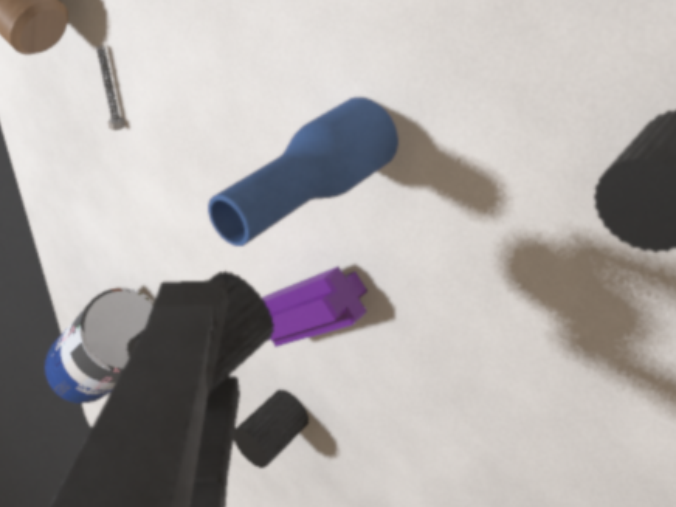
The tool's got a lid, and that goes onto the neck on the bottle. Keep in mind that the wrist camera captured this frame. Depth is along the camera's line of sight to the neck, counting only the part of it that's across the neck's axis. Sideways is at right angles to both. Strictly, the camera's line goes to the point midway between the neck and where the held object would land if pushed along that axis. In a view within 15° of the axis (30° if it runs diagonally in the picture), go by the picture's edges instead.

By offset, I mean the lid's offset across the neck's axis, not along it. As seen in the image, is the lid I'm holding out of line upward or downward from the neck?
downward

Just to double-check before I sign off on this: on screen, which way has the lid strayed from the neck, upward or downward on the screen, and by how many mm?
Downward, 15.0 mm

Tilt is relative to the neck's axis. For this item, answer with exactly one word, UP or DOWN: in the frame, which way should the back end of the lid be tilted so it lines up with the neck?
UP

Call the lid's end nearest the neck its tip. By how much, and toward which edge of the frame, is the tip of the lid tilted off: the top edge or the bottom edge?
2° toward the top edge

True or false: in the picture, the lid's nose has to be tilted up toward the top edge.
False
